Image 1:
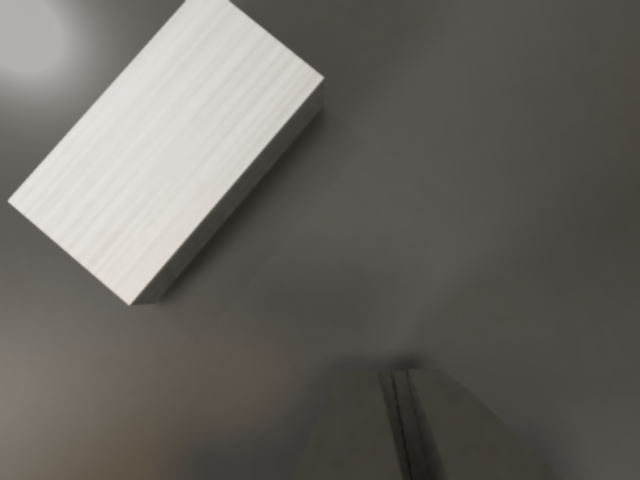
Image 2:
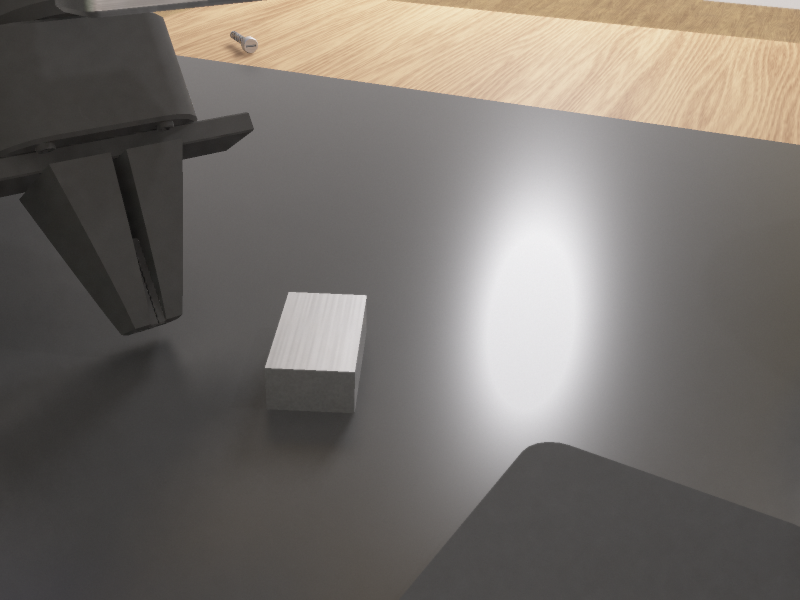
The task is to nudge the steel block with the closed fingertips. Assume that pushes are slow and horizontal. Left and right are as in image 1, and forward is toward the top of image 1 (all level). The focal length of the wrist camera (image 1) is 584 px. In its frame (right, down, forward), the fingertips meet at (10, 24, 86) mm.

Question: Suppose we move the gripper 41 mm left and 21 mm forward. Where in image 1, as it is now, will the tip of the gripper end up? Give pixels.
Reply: (116, 257)

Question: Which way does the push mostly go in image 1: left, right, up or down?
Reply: left

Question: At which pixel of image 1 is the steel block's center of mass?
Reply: (178, 149)

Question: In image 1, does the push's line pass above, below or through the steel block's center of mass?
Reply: Below it

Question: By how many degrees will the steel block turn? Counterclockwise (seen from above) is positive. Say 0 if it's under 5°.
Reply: -31

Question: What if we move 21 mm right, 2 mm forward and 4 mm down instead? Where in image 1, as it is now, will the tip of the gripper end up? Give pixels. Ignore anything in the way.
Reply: (524, 385)

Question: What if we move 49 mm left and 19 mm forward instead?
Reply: (65, 270)

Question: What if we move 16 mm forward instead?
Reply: (388, 293)

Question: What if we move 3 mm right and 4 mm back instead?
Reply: (412, 431)
